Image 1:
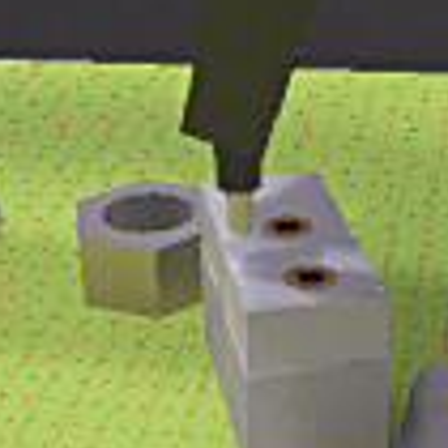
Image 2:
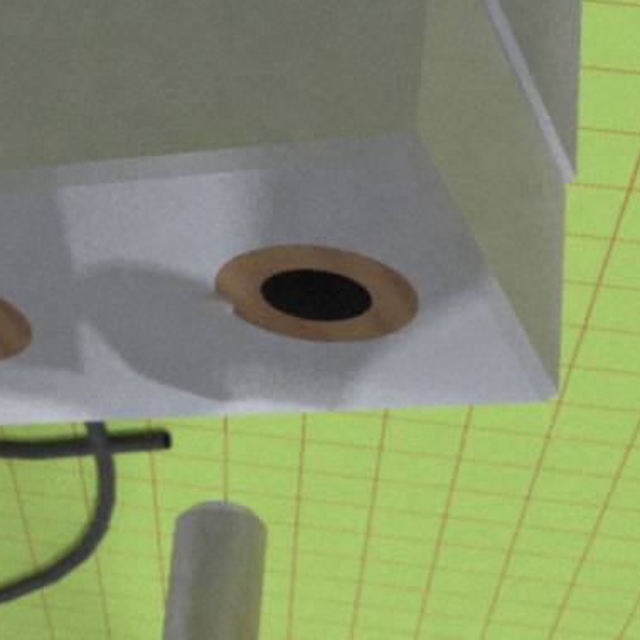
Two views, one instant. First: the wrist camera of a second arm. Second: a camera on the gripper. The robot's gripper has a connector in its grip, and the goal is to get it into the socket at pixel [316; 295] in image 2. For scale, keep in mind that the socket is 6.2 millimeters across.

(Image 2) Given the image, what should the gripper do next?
Swing the connector's tail end 2.0° left, pivoting on its leading end. Shift the connector 3.7 mm right and 15.1 mm to the near side. Then push it straight in.
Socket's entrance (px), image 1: (310, 276)
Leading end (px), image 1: (242, 231)
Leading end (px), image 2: (222, 512)
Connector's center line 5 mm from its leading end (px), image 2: (214, 595)
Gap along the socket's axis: 7.2 mm
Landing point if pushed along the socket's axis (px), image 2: (237, 400)
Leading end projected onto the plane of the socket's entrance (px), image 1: (243, 262)

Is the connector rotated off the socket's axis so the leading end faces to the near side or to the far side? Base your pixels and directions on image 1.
Far side

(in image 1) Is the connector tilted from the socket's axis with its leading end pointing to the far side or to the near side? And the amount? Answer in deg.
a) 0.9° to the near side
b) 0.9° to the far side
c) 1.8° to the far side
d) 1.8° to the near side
c

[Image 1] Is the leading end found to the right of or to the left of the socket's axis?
Left

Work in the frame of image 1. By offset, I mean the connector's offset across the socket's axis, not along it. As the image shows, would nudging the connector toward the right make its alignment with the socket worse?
No
